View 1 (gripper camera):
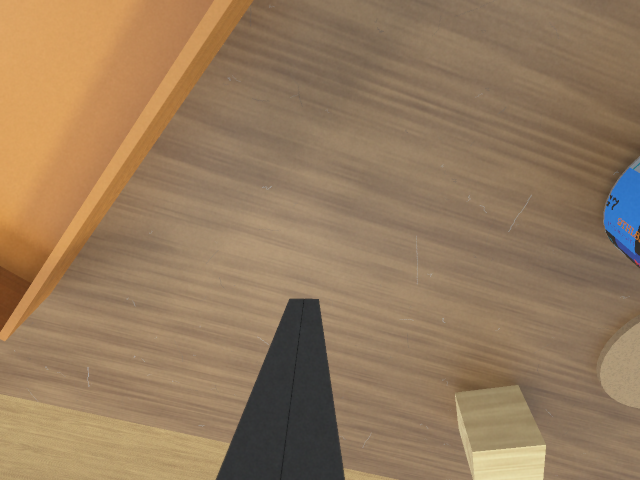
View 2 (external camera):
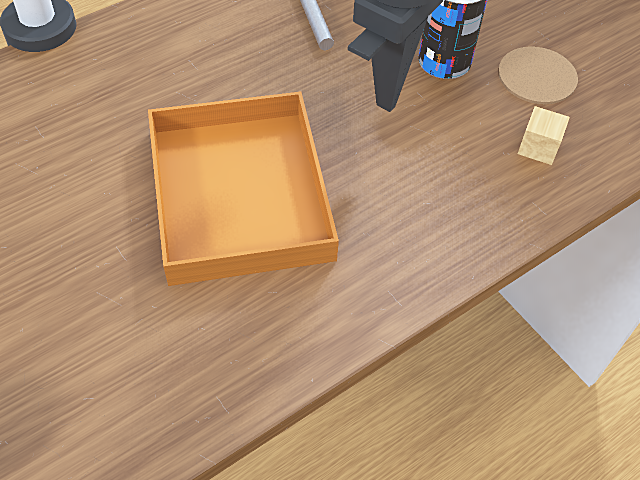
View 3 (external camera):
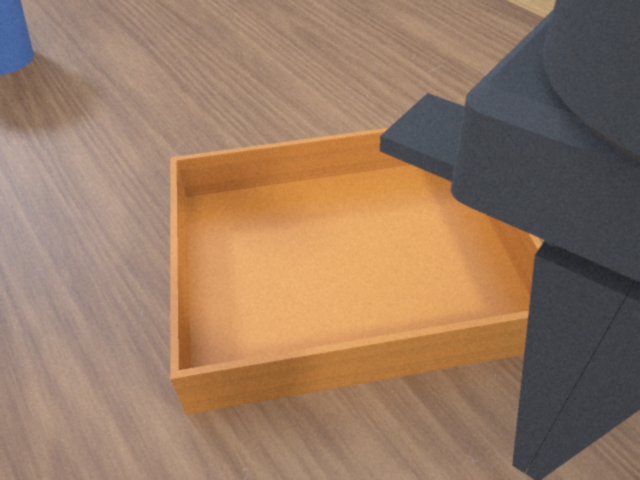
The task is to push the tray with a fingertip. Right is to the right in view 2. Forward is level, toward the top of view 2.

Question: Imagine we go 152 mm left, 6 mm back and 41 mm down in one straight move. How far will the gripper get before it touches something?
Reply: All the way
